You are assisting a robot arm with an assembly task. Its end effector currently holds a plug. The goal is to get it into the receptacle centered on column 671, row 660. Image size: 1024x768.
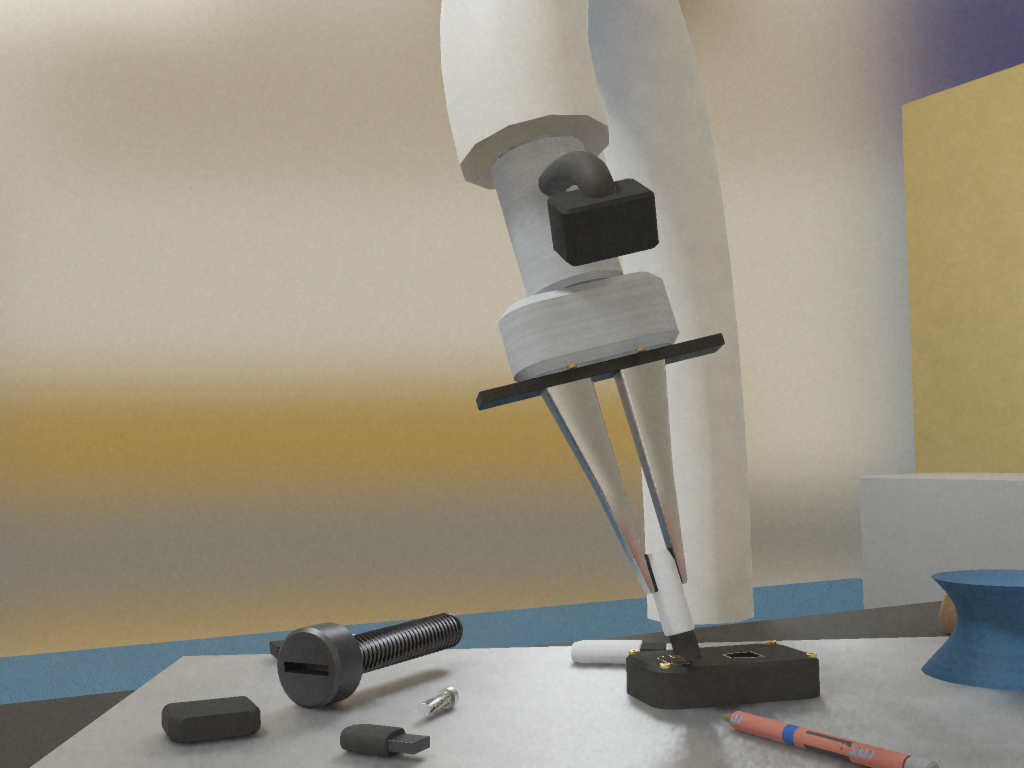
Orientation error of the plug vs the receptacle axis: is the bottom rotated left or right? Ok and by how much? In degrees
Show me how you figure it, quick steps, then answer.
Bottom at (688, 661)
50 mm back along its center line: (656, 555)
If it were straight, that would be at (685, 551)
The difference has a component of 29.0 px left
At about 2.17 px/mm, that's 29.0 / 2.17 = 13.4 mm
Its upper end leans asin(13.4 / 50) = 16° that way, so its bottom points right
Answer: Right, 16°
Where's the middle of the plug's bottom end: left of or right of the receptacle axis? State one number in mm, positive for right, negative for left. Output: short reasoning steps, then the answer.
Bottom at (688, 661), receptacle at (671, 660)
Gap along the axis ≈ 2.3 mm
Pushed straight in, it lands at (688, 666)
Its miss has a component of 17.3 px right
Scale that way ≈ 2.16 px/mm
Offset = 17.3 / 2.16 = 8.0 mm
Answer: 8.0
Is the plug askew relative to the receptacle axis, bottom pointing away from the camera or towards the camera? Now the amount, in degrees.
Towards, 7°
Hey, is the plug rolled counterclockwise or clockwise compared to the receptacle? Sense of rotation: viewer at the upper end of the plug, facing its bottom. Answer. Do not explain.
Clockwise
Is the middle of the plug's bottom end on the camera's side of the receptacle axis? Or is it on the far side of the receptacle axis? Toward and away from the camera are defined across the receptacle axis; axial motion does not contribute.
Camera's side
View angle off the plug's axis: 87°
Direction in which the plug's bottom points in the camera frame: [0.27, 0.94, -0.20]
